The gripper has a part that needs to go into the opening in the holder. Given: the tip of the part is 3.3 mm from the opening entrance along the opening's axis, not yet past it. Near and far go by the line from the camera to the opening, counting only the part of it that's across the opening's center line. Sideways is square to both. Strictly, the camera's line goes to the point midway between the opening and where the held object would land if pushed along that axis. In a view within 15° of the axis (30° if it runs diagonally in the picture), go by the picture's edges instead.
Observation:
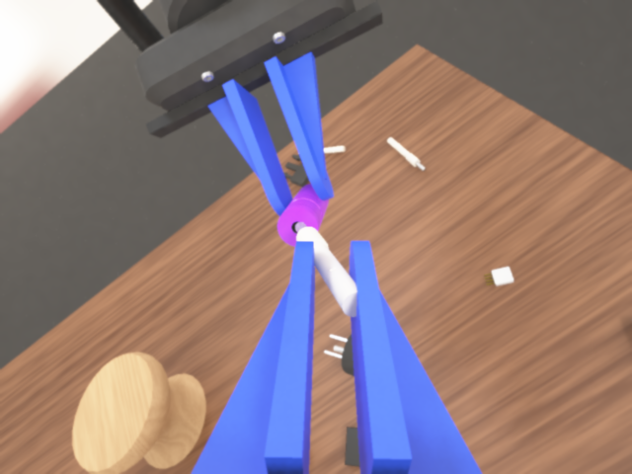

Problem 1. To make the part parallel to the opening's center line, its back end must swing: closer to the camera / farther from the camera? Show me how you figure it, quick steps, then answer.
Tip at [300, 227]
50 mm back along its center line: [341, 285]
If it were straight, that would be at [267, 289]
The difference has a component of 32.3 px closer to the camera
At about 3.77 px/mm, that's 32.3 / 3.77 = 8.6 mm
Its back end leans asin(8.6 / 50) = 10° that way, so its tip points farther from the camera
Answer: farther

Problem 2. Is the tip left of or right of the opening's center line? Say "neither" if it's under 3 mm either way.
neither

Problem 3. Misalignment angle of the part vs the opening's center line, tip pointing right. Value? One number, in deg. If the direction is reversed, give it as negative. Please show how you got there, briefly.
Tip at [300, 227]
50 mm back along its center line: [341, 285]
If it were straight, that would be at [267, 289]
The difference has a component of 63.8 px right
At about 4.19 px/mm, that's 63.8 / 4.19 = 15.2 mm
Its back end leans asin(15.2 / 50) = 18° that way, so its tip points left
Answer: -18

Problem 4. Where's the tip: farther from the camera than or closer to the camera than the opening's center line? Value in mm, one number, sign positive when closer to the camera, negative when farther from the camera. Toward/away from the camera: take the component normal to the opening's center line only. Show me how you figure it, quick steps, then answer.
Tip at [300, 227], opening at [297, 227]
Gap along the axis ≈ 3.3 mm
Pushed straight in, it lands at [301, 224]
Its miss has a component of 4.8 px closer to the camera
Scale that way ≈ 2.57 px/mm
Offset = 4.8 / 2.57 = 1.9 mm
Answer: 1.9

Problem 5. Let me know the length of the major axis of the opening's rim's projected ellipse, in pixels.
12 px

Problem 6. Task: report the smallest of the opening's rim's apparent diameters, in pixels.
11 px

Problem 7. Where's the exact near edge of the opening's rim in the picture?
[300, 222]

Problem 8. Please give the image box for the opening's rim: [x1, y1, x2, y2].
[291, 221, 303, 233]

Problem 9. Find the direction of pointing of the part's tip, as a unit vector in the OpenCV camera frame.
[-0.24, -0.30, 0.92]

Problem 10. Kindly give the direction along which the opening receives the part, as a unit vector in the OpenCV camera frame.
[0.12, -0.32, 0.94]
